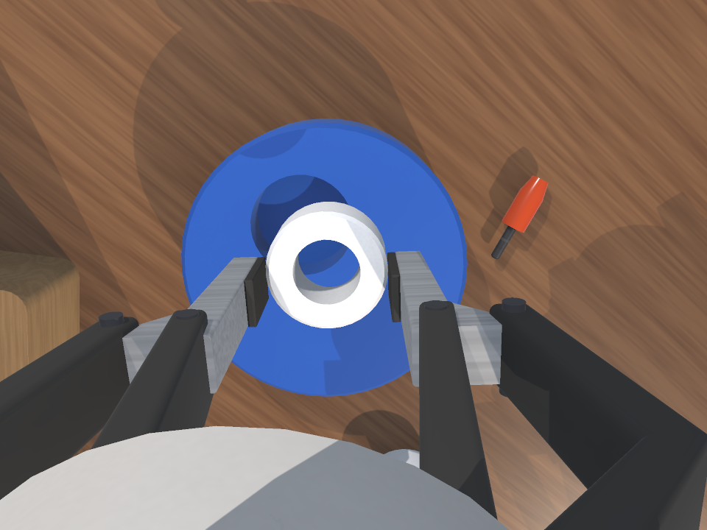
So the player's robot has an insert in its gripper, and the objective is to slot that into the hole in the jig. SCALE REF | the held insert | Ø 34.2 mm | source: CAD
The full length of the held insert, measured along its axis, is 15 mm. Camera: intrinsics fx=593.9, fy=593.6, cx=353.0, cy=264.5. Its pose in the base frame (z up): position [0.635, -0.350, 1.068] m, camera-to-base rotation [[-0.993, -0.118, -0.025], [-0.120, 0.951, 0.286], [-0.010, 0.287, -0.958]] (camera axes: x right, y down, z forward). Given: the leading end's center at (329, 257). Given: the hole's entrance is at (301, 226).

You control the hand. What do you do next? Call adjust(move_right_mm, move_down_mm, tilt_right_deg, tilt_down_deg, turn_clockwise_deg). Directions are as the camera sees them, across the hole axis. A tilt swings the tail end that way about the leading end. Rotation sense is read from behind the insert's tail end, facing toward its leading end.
adjust(-11.0, -3.0, 0, 0, 0)
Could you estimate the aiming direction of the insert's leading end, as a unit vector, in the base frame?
[0.00, 0.00, -1.00]
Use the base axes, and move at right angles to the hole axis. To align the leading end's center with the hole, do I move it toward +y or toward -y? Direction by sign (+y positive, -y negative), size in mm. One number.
-1.6
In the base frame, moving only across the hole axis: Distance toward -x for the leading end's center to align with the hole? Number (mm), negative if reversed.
-11.2
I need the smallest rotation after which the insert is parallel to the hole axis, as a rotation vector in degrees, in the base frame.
[0, 0, 0]
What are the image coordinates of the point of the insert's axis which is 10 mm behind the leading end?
(327, 267)
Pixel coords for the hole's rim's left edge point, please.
(250, 226)
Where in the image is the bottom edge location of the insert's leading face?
(329, 310)
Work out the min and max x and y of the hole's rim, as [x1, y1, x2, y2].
[250, 174, 353, 274]
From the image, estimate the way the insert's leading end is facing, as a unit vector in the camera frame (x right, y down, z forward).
[0.01, -0.29, 0.96]
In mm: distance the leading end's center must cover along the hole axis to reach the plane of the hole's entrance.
Can't tell exactly when looking along the axis: roughly 21 to 43 mm. A look from the side would help.
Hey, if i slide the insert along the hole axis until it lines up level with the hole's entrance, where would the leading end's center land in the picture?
(333, 234)
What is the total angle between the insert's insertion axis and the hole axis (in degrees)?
0
